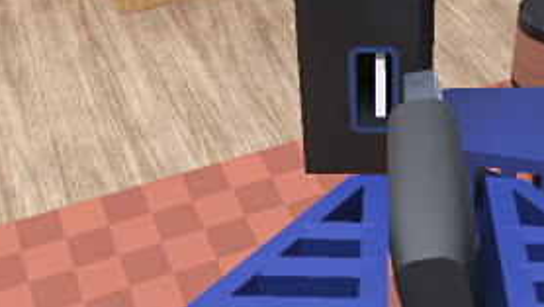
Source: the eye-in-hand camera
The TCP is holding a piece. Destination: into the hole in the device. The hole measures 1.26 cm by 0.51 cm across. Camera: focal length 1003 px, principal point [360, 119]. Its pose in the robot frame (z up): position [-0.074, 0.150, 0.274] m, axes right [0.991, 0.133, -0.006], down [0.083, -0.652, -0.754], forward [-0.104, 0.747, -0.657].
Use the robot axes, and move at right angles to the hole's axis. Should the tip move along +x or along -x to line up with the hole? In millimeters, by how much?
7.4 mm -x
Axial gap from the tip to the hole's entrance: 6.8 mm
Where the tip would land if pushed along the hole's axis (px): [426, 81]
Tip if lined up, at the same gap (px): [373, 117]
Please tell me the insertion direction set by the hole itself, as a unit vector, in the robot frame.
[-0.11, 0.99, -0.13]
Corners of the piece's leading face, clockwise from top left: [403, 73], [436, 67], [451, 140], [420, 145]
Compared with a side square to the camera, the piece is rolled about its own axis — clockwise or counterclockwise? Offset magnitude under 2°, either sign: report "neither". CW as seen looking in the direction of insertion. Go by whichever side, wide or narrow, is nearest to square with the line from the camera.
Counterclockwise
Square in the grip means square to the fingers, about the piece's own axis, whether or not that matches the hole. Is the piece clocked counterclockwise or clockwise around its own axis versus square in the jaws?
Counterclockwise
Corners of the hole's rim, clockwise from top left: [355, 52], [391, 52], [392, 127], [357, 127]
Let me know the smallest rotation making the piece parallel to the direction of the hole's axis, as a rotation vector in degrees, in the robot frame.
[0, 0, 0]
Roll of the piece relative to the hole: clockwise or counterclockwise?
Counterclockwise
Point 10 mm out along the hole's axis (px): [373, 130]
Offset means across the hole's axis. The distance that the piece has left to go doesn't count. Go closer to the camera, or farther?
Farther.
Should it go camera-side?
No.
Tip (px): [427, 107]
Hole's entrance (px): [374, 91]
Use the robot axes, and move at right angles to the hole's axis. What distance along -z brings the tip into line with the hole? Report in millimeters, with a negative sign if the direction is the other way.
1.7
